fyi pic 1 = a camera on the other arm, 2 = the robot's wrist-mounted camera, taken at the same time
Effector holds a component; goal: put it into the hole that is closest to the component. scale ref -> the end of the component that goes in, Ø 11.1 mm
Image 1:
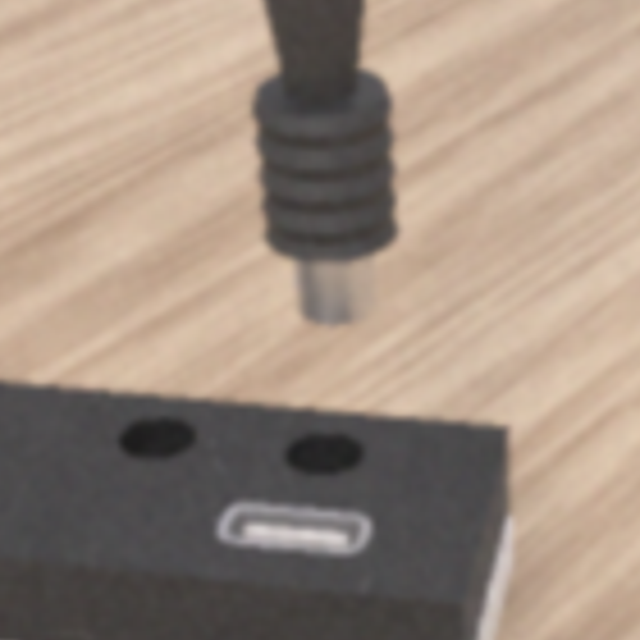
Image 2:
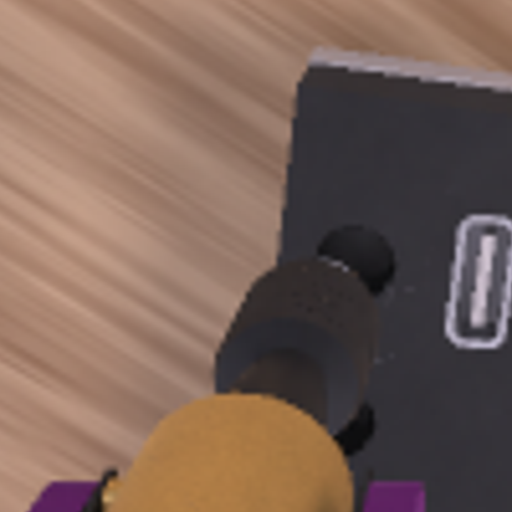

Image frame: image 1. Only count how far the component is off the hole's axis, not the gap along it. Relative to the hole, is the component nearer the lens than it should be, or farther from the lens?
Farther
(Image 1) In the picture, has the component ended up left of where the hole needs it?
No
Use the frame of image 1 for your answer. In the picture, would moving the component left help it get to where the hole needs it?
Yes
